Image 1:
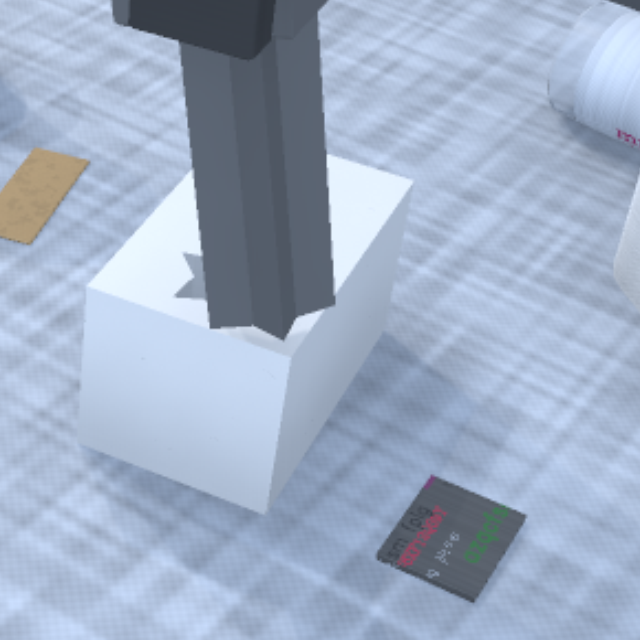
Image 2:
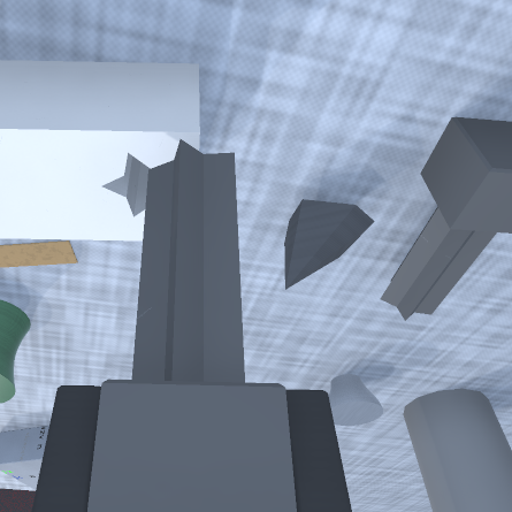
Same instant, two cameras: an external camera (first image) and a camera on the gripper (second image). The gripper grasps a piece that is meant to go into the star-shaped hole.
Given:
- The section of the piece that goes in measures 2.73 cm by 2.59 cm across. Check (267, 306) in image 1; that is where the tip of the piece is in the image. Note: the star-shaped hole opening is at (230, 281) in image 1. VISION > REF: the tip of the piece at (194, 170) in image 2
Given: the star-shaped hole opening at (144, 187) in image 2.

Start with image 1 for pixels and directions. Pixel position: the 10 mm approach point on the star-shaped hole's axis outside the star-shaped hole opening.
(234, 245)
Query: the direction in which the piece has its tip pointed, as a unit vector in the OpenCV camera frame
[0.13, 0.83, 0.54]
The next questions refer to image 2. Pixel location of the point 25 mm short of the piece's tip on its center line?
(193, 238)
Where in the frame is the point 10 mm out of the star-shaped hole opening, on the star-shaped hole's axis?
(142, 206)
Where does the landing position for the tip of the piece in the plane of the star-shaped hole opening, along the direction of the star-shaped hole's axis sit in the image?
(194, 151)
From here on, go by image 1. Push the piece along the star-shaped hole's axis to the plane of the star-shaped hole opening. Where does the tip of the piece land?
(262, 343)
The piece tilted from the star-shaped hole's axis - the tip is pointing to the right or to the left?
right
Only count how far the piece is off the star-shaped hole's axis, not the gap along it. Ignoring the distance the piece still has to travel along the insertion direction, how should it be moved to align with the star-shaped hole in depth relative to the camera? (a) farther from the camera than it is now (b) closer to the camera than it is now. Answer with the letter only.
a
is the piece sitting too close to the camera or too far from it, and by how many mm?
too close to the camera, 21 mm
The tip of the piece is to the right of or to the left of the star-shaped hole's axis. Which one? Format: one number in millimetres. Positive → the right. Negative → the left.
+9
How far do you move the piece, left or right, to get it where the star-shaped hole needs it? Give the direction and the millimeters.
9 mm left
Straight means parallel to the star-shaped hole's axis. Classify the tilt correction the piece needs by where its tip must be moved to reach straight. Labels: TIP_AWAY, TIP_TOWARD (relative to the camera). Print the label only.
TIP_AWAY
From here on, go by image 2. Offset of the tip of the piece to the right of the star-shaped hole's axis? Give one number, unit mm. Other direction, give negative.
+16
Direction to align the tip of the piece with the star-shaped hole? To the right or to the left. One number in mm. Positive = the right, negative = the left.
-16
